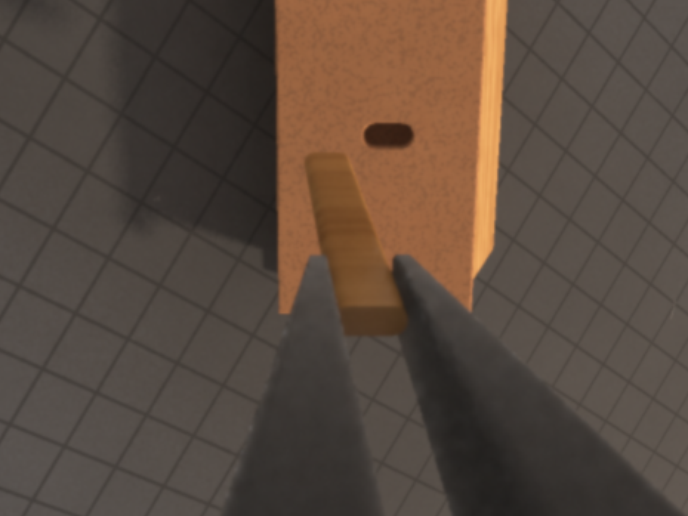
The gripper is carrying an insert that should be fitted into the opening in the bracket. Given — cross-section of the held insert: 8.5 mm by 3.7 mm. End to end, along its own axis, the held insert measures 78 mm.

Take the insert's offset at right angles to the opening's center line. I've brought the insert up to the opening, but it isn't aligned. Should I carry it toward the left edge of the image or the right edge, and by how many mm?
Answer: The right edge, 11 mm
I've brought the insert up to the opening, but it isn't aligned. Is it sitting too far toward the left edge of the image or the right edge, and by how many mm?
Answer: The left edge, 11 mm
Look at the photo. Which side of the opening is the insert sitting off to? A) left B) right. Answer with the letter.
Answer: A
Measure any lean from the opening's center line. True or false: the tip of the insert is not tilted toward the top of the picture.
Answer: False
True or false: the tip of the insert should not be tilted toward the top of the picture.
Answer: True
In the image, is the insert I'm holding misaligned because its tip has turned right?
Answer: No
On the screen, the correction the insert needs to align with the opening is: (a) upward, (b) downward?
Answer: (a) upward
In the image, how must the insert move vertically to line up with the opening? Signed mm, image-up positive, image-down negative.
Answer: +4 mm
